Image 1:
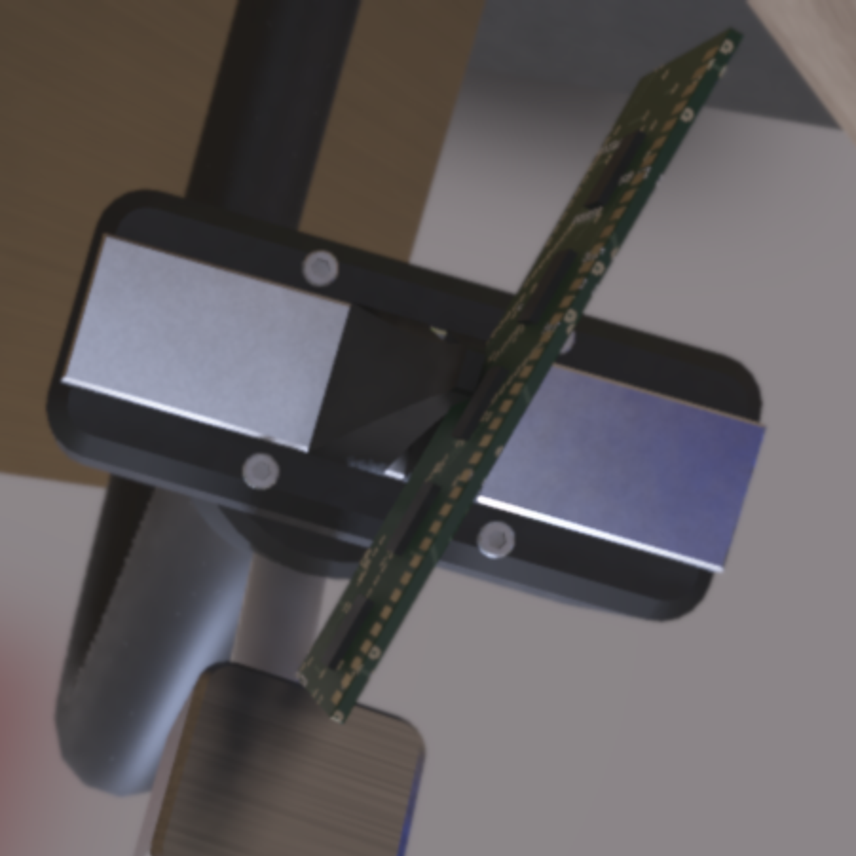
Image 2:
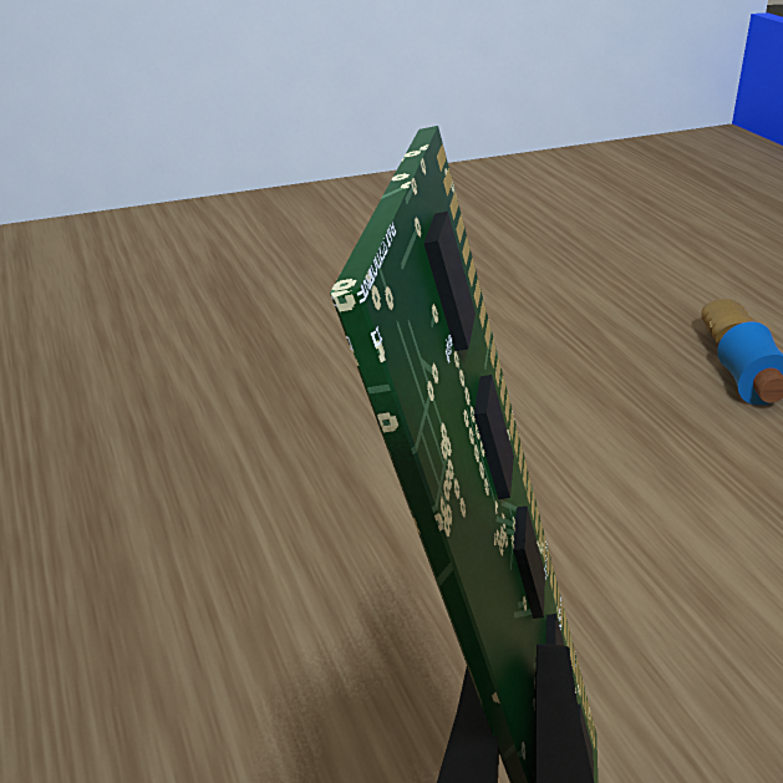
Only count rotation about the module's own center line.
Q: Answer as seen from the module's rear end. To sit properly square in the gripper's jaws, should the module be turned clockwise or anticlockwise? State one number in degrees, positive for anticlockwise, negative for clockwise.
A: -13
